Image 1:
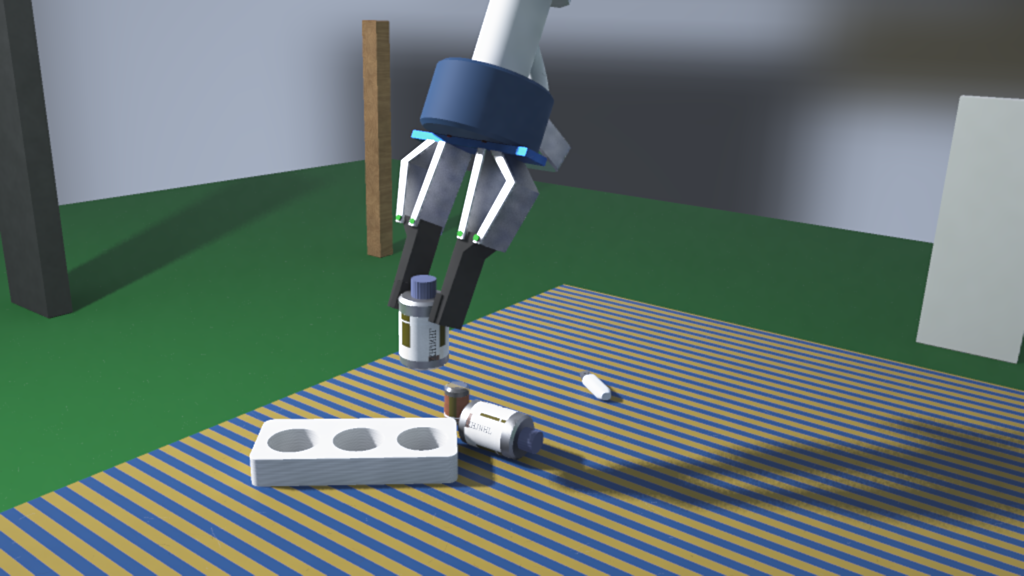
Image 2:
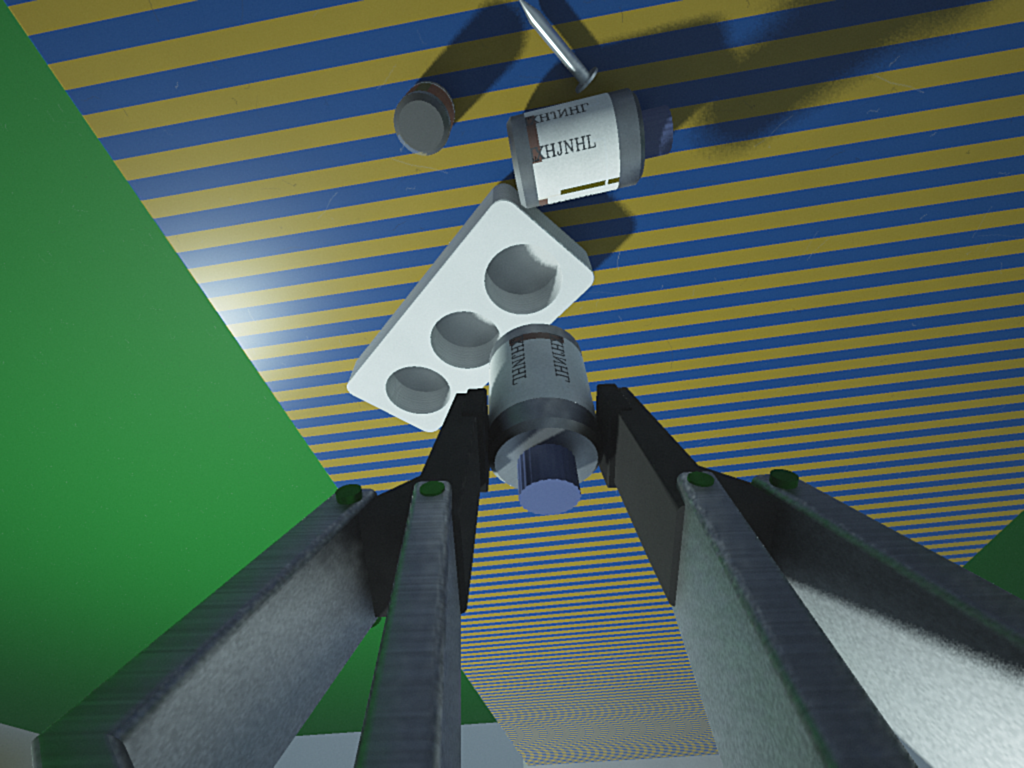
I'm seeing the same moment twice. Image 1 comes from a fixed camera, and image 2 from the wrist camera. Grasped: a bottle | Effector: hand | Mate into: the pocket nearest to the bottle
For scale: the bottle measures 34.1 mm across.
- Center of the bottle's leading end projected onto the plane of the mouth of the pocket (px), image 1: (424, 439)
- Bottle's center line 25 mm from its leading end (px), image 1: (424, 328)
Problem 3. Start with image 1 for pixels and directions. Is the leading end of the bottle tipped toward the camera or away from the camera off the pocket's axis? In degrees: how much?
0°
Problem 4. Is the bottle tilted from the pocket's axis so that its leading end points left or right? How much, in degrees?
0°
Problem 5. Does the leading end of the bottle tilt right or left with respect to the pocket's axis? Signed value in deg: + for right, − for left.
0
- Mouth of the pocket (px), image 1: (422, 438)
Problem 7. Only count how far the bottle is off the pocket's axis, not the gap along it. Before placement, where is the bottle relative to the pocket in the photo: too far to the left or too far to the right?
It's too far to the right.
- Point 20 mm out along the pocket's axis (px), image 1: (422, 413)
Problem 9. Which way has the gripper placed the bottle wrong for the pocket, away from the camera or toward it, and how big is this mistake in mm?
Toward the camera, 1.1 mm.
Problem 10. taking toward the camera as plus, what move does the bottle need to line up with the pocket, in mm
-1.1 mm
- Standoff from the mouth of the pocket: 59.8 mm
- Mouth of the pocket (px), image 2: (523, 281)
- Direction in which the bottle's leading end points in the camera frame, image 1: [-0.02, 0.95, 0.31]
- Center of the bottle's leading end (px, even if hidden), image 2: (535, 358)
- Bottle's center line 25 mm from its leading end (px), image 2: (540, 405)
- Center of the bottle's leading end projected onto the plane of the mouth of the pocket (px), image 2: (527, 280)
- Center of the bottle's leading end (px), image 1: (424, 361)
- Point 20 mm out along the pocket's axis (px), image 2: (525, 303)
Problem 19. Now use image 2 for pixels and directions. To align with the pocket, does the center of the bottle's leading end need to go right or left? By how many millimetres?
1.8 mm left
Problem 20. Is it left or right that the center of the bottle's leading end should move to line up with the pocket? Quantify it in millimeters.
1.8 mm left
